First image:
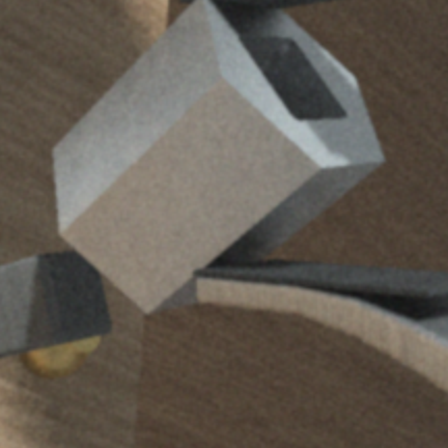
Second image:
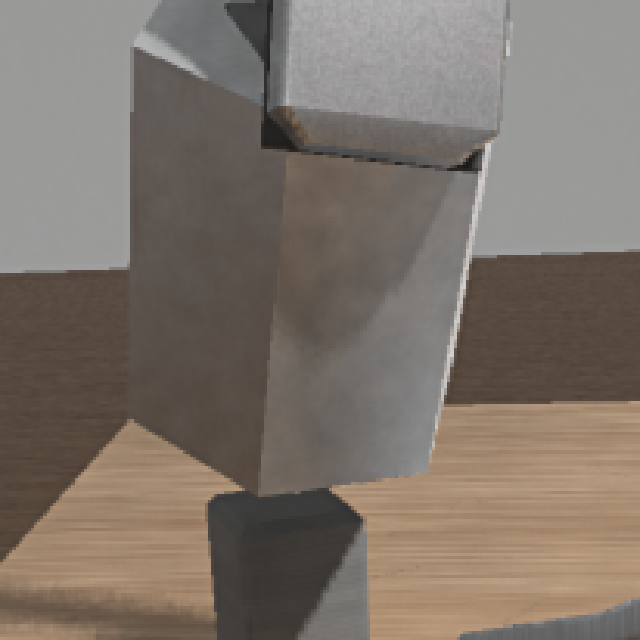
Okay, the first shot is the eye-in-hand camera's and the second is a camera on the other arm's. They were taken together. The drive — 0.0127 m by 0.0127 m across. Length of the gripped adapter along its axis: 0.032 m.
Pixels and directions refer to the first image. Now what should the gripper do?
Tilt the gripped adapter's tail end 20.9° down in the image, pivoting on its leading end. Move the gripped adapter 7.1 mm down in the image and 1.3 mm towards the camera. Then guide it straight on.
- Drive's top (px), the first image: [80, 293]
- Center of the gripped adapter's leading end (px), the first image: [133, 224]
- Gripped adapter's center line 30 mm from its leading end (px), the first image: [281, 87]
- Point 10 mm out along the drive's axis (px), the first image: [133, 279]
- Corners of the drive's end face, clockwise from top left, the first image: [47, 259], [96, 253], [112, 325], [63, 335]
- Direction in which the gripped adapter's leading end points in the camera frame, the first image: [-0.57, 0.61, 0.55]
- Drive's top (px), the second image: [283, 501]
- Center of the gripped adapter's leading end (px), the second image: [292, 400]
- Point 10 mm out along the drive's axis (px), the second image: [276, 398]
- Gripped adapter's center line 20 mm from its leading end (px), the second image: [313, 187]
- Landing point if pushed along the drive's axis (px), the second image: [300, 523]
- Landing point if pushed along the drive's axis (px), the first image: [72, 243]
